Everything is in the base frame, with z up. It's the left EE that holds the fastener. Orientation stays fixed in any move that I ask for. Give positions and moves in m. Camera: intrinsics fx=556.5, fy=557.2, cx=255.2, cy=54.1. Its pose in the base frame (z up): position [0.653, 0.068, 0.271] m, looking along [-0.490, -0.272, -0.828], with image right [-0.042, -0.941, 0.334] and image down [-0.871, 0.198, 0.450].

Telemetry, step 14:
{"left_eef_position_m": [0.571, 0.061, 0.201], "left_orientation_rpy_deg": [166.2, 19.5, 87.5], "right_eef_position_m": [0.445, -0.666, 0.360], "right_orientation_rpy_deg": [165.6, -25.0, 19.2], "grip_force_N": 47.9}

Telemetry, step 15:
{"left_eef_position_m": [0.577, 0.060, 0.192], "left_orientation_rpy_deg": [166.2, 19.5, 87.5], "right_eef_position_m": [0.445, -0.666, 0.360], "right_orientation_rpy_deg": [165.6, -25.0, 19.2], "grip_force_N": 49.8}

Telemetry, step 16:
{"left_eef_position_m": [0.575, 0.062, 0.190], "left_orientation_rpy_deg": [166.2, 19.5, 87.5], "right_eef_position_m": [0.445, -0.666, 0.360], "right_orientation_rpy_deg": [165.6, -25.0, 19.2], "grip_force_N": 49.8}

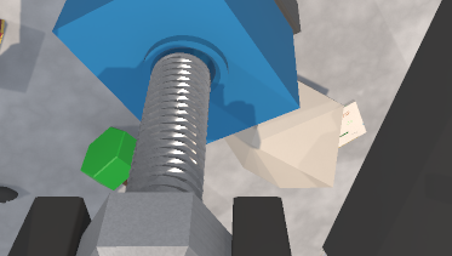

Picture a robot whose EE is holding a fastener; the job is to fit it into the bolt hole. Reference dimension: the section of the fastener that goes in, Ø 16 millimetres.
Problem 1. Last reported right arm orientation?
[165.6, -25.0, 19.2]
